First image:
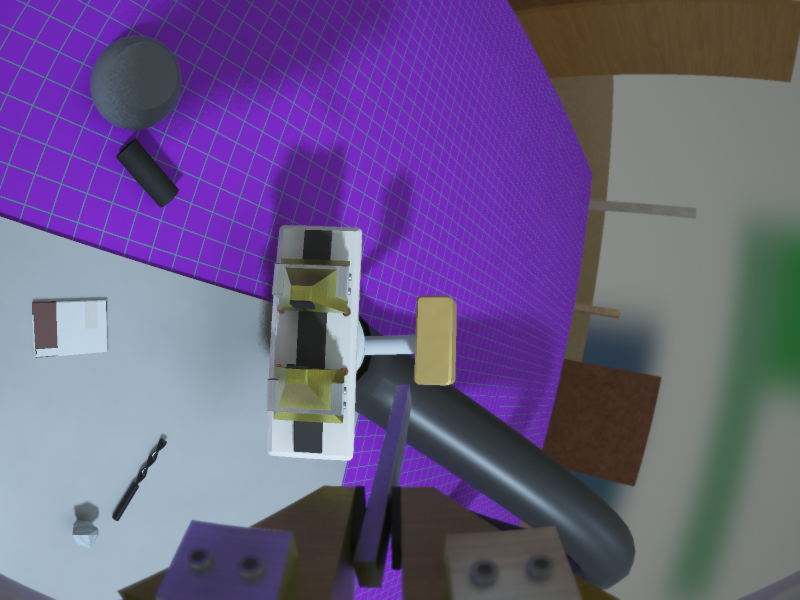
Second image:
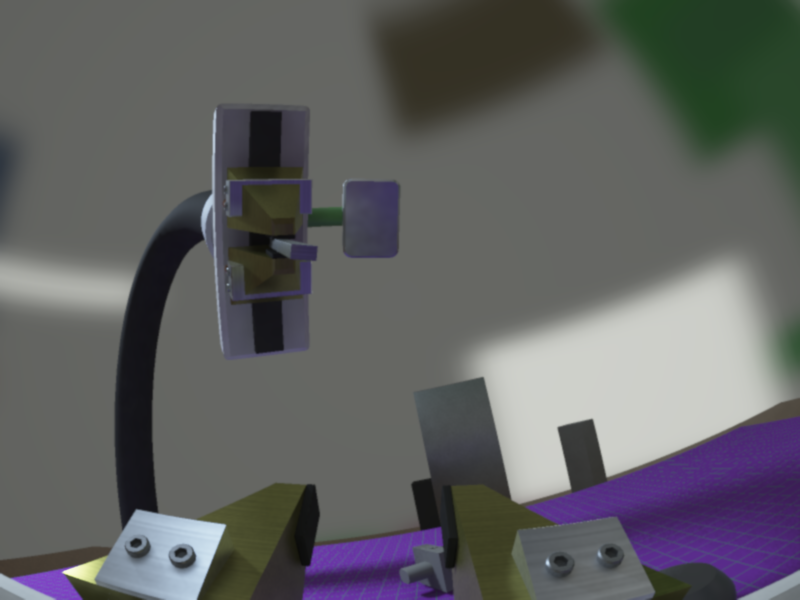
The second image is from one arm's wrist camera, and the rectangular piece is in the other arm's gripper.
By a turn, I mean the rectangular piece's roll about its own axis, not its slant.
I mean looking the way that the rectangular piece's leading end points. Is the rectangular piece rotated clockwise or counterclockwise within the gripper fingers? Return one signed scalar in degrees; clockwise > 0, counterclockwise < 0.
-7
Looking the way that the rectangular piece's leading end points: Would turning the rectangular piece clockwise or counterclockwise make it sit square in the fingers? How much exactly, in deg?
7 degrees clockwise
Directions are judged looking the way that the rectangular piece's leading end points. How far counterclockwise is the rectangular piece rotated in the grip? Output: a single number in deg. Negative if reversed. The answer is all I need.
7
